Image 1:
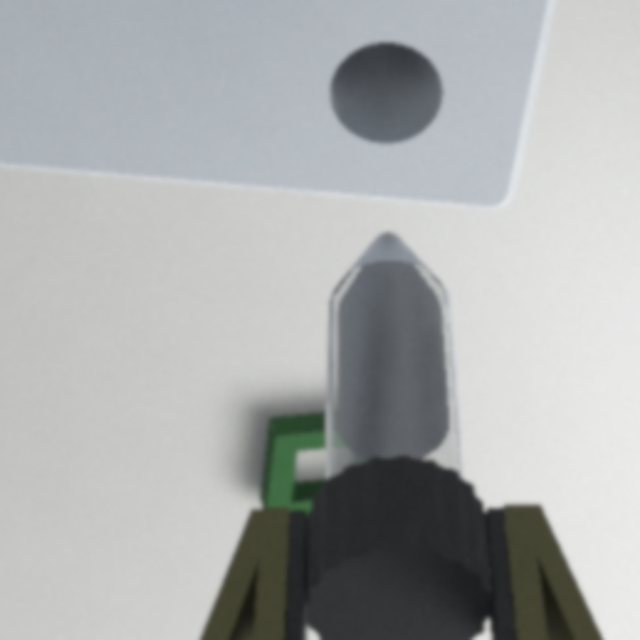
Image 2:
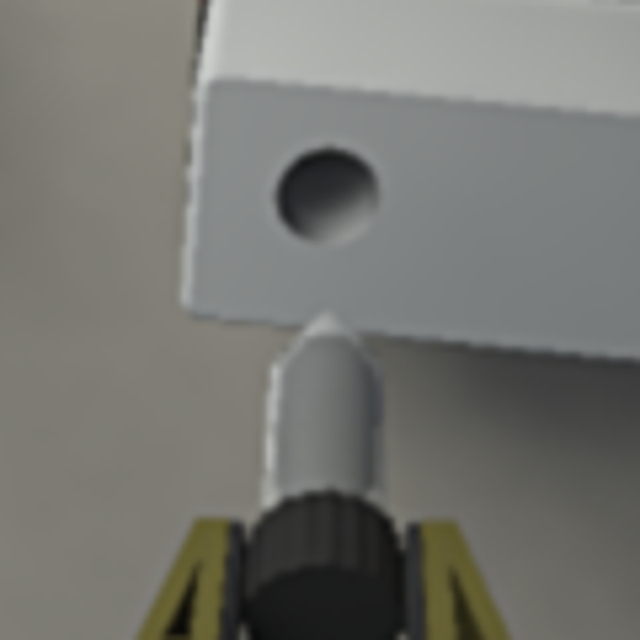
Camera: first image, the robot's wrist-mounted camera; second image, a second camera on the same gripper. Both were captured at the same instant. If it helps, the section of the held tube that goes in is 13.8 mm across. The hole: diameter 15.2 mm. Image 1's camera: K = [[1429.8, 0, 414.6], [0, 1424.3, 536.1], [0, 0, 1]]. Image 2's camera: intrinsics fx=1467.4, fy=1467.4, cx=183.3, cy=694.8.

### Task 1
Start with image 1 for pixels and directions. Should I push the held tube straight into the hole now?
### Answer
Yes. It's lined up and straight, so slide it straight in.
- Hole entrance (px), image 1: (386, 94)
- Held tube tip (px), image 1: (387, 243)
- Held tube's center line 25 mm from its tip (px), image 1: (392, 385)
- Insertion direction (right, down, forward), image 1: [-0.03, -0.74, 0.67]
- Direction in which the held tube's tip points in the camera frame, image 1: [-0.03, -0.74, 0.67]
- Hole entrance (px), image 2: (327, 197)
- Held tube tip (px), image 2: (328, 324)
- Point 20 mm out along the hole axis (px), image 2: (326, 270)
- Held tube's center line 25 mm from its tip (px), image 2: (326, 442)
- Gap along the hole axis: 33 mm
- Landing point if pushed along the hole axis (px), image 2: (330, 198)
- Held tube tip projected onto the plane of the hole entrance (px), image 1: (383, 93)
